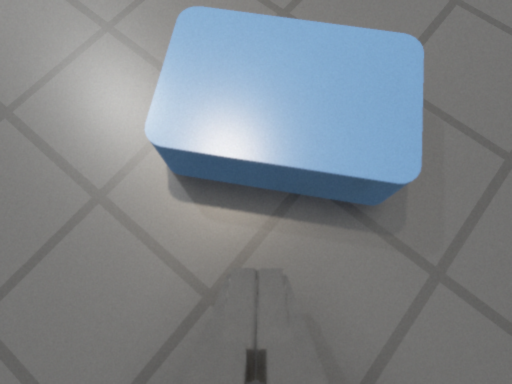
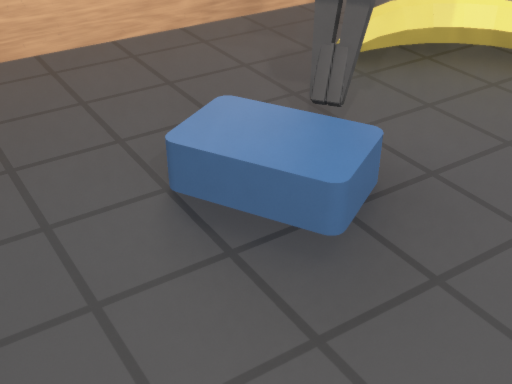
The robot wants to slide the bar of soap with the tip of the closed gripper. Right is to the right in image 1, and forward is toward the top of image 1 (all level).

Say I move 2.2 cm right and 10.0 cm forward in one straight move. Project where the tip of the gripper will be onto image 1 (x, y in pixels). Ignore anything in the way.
(313, 18)

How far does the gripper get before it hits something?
About 3.0 cm
